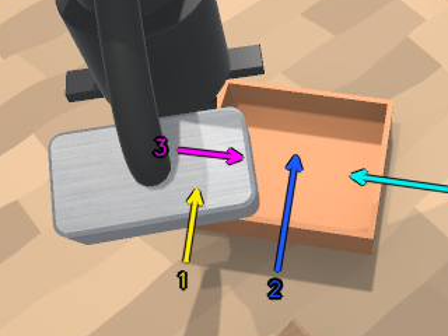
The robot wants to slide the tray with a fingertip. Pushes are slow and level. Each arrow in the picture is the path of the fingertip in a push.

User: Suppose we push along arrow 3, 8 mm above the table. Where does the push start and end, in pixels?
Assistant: From (179, 150) to (240, 157)

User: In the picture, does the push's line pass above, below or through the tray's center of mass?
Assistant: Through it

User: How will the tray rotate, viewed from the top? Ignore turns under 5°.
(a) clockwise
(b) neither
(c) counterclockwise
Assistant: b
